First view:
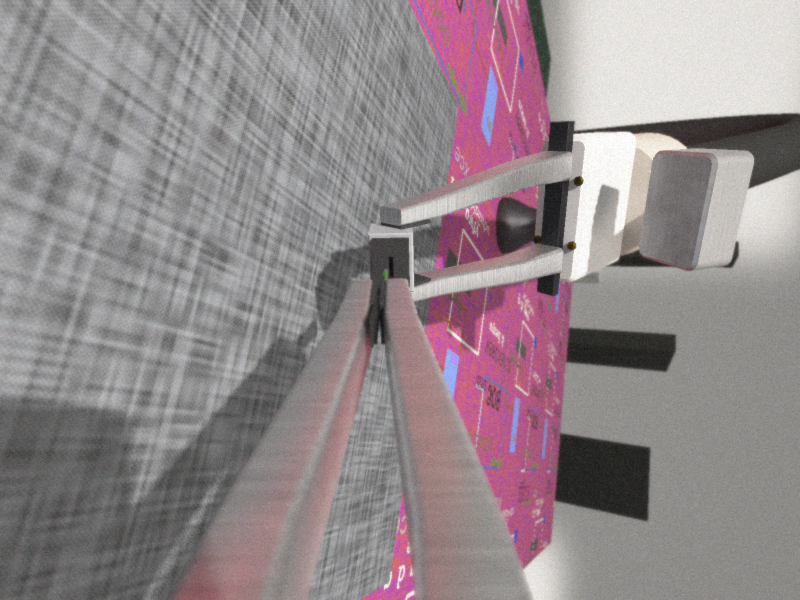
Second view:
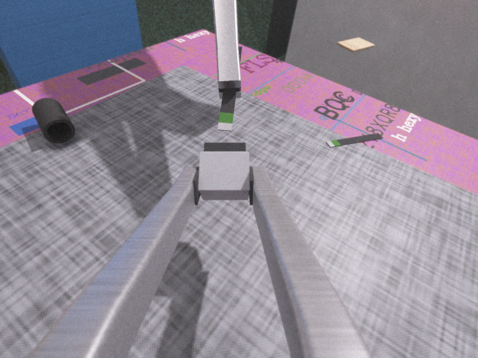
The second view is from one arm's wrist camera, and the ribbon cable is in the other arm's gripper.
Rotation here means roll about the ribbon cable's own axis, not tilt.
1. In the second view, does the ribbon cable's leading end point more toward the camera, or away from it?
toward

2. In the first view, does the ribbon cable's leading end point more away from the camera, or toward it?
away
